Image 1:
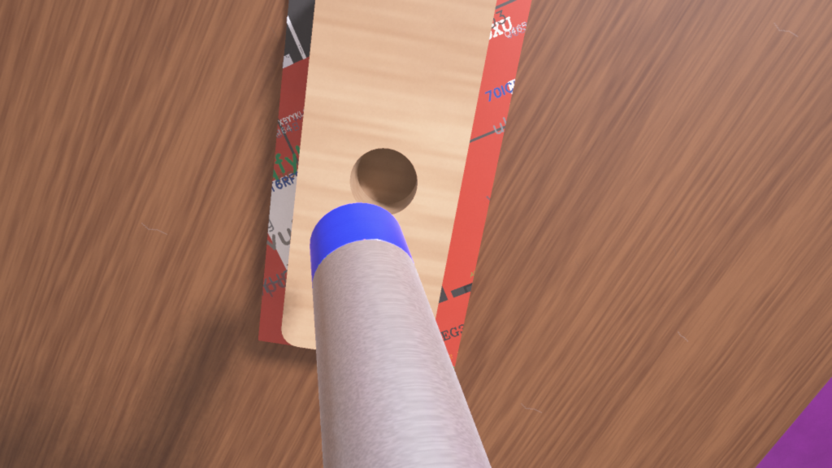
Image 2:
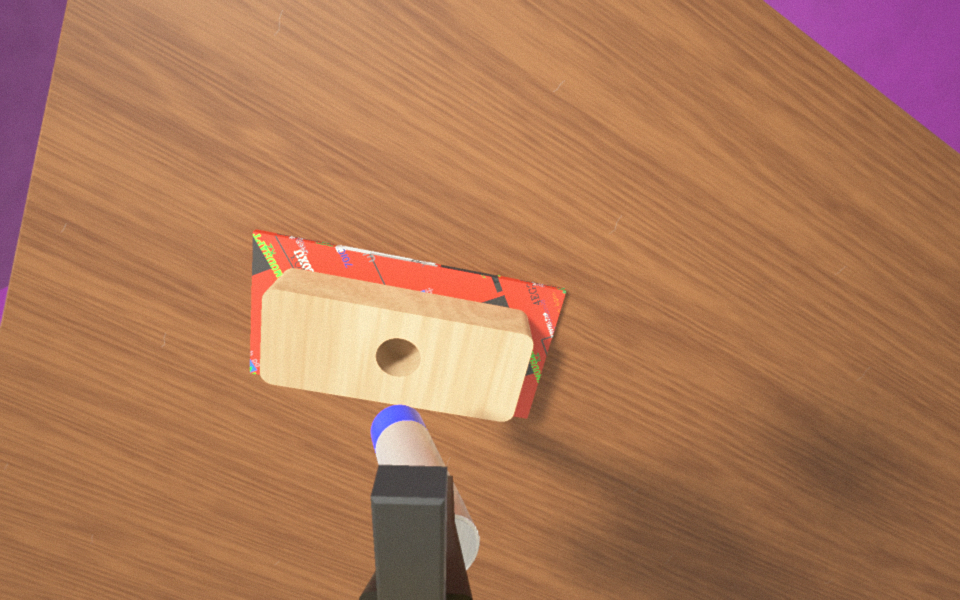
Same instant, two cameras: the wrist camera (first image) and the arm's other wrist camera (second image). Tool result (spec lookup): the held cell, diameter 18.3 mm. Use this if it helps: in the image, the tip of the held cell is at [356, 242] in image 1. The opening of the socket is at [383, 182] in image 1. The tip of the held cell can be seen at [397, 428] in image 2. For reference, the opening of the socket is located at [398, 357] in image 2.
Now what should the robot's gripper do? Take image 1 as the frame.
Swing the held cell's tail end 13 deg to the left and 17 deg toward the top of the picture, pivoting on its tip. Shift the held cell 2.6 mm to the right and 5.6 mm toward the top of the picture. Then guide it straight in.
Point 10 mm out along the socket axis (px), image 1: [381, 187]
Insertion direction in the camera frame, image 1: [0.00, -0.25, 0.97]
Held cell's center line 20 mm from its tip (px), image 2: [407, 456]
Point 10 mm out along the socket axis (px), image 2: [394, 370]
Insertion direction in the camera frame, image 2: [-0.01, -0.42, 0.91]
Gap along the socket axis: 43.3 mm
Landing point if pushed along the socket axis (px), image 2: [411, 363]
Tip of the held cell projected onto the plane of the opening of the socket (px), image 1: [375, 202]
